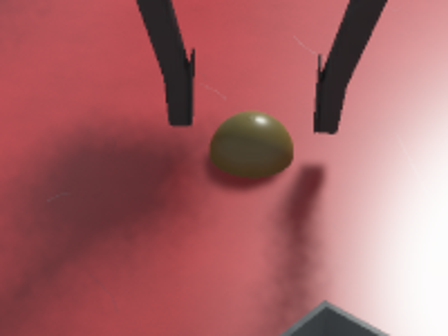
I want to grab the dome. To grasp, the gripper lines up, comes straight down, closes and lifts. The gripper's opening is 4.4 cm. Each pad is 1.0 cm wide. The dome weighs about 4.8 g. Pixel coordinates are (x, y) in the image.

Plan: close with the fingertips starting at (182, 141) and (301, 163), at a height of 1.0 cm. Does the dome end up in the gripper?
No
